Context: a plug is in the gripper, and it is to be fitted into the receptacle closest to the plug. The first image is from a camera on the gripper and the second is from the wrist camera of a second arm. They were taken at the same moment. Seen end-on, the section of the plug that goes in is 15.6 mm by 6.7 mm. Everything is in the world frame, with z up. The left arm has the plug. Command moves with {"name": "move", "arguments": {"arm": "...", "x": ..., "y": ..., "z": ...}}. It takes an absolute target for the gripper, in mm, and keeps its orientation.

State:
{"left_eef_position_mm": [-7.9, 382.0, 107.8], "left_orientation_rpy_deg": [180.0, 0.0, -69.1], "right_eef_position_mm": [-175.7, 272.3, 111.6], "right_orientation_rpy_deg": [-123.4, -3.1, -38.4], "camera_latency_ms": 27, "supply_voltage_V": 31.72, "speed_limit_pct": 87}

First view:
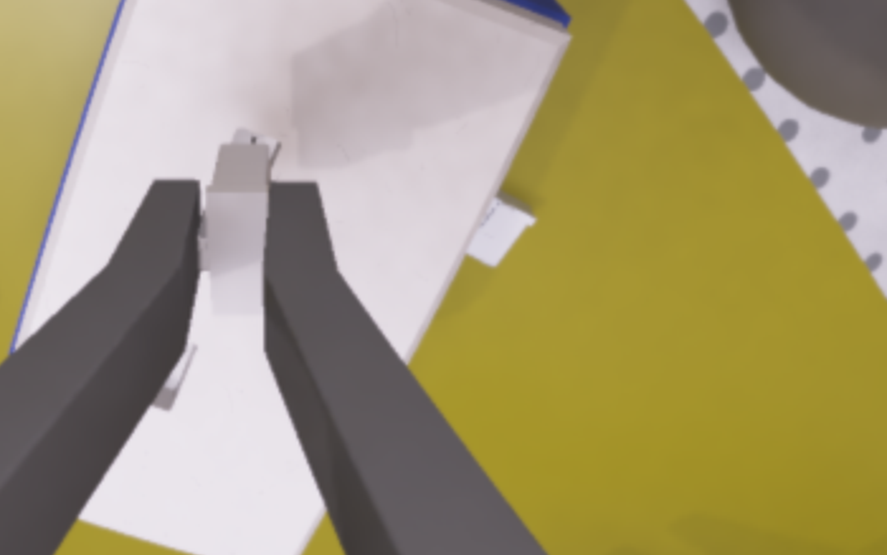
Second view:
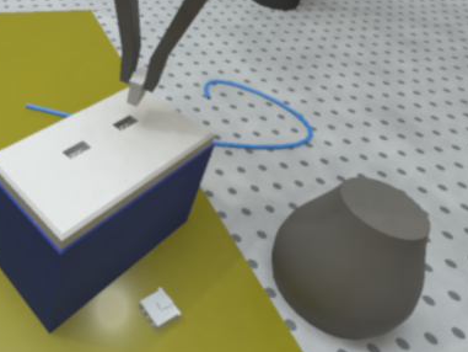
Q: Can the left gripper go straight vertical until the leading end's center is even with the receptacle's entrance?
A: {"name": "move", "arguments": {"arm": "left", "x": -7.9, "y": 382.0, "z": 91.8}}
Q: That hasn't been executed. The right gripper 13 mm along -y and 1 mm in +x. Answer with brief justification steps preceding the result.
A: Now at [-175.7, 272.3, 111.6]
Move by [1.0, -13.0, 0.0]
x: -175.7 + 1.0 = -174.7
y: 272.3 - 13.0 = 259.3
z: 111.6 + 0.0 = 111.6
Final answer: {"name": "move", "arguments": {"arm": "right", "x": -174.7, "y": 259.3, "z": 111.6}}
